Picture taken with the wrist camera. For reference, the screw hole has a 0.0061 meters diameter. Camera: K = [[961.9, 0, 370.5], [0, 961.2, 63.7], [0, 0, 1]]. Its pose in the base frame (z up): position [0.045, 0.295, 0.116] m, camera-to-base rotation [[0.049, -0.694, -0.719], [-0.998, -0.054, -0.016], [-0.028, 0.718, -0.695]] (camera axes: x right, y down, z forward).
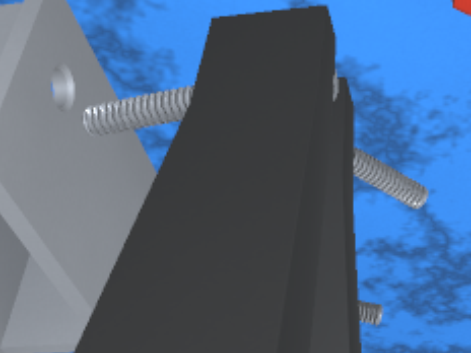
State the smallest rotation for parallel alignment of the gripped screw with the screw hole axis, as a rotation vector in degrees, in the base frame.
[1, 0, -9]

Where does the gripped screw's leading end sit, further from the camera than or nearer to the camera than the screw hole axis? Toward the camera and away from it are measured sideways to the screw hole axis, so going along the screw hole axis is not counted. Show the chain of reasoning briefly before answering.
Tip at [90, 121], screw hole at [63, 87]
Gap along the axis ≈ 5.4 mm
Pushed straight in, it lands at [57, 124]
Its miss has a component of 9.3 px nearer to the camera
Scale that way ≈ 3.0 px/mm
Offset = 9.3 / 3.0 = 3.1 mm
Answer: nearer

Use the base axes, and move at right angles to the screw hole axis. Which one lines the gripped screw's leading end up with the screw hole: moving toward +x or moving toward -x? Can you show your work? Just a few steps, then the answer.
Move toward the bottom of the picture ≈ -5.5 mm, along [-0.68, -0.15, 0.72]
Move further from the camera ≈ 3.1 mm, along [-0.71, -0.15, -0.69]
x: -5.5 × -0.68 + 3.1 × -0.71 = 1.5 mm
Answer: +x

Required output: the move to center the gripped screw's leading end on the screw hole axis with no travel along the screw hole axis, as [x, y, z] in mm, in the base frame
[1.5, 0.3, -6.1]

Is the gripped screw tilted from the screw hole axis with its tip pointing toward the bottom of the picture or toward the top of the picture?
down

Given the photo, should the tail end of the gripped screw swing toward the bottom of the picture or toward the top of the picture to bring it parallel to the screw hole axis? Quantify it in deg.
down, 5°

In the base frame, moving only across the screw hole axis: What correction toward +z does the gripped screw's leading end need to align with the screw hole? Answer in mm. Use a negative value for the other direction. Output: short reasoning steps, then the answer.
Move toward the bottom of the picture ≈ -5.5 mm, along [-0.68, -0.15, 0.72]
Move further from the camera ≈ 3.1 mm, along [-0.71, -0.15, -0.69]
z: -5.5 × 0.72 + 3.1 × -0.69 = -6.1 mm
Answer: -6.1
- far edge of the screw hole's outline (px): [72, 87]
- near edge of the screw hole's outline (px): [54, 88]
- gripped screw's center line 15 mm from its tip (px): [181, 103]
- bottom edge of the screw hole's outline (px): [65, 107]
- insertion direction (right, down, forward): [-0.99, 0.09, 0.14]
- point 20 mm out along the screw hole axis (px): [187, 75]
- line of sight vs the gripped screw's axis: 59°
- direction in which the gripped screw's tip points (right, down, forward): [-0.95, 0.19, 0.25]
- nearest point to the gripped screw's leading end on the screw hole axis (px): [96, 84]
